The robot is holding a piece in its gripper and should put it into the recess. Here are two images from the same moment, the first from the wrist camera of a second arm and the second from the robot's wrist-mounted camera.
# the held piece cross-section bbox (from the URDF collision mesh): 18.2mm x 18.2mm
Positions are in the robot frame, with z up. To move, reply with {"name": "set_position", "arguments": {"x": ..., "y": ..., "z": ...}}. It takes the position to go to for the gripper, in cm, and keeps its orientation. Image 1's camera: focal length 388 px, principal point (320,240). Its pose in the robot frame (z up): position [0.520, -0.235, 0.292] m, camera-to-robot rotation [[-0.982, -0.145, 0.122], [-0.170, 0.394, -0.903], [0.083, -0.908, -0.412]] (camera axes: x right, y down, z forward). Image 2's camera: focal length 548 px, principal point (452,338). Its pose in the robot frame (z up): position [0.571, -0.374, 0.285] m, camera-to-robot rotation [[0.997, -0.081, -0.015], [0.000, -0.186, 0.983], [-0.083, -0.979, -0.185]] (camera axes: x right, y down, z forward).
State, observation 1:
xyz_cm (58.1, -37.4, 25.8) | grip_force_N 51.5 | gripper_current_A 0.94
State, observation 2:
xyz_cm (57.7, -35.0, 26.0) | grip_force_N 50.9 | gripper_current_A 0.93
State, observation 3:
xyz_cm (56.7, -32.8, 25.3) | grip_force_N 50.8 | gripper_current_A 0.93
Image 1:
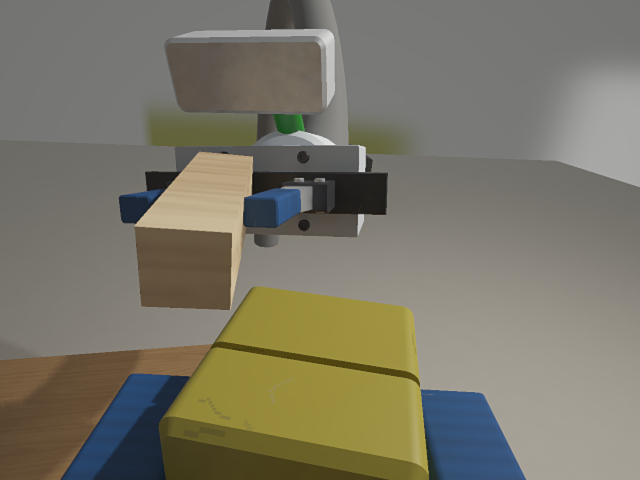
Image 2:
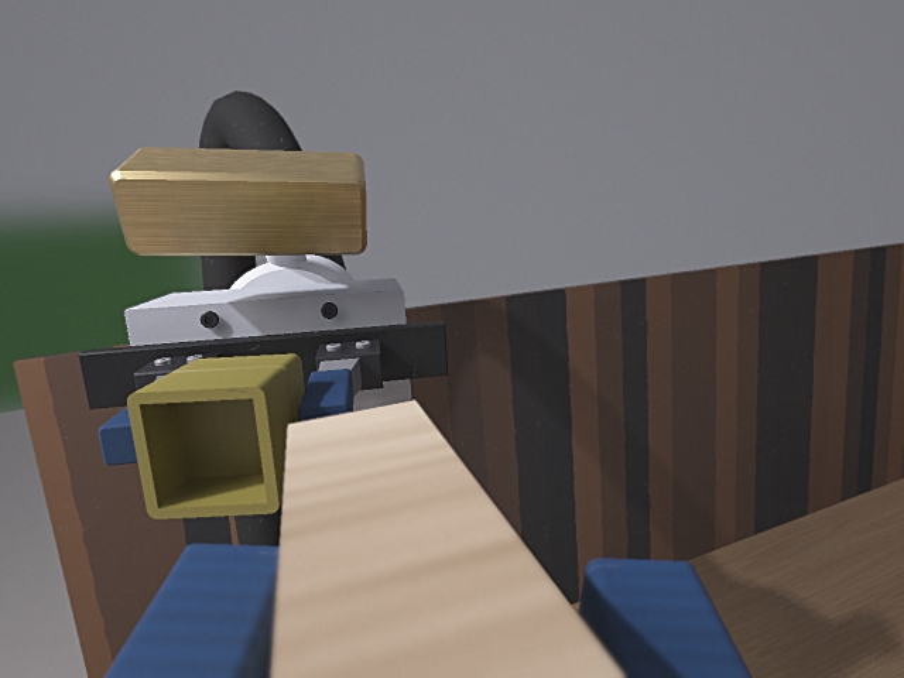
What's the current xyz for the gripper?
(56.7, -32.8, 25.3)
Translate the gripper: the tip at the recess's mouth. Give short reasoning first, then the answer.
Now at (56.7, -32.8, 25.3)
Move by (-3.1, 1.7, -0.2)
x: 56.7 - 3.1 = 53.6
y: -32.8 + 1.7 = -31.1
z: 25.3 - 0.2 = 25.1
Final answer: {"name": "set_position", "arguments": {"x": 53.6, "y": -31.1, "z": 25.1}}
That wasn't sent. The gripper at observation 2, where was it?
(57.7, -35.0, 26.0)
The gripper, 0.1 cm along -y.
{"name": "set_position", "arguments": {"x": 56.7, "y": -32.9, "z": 25.3}}
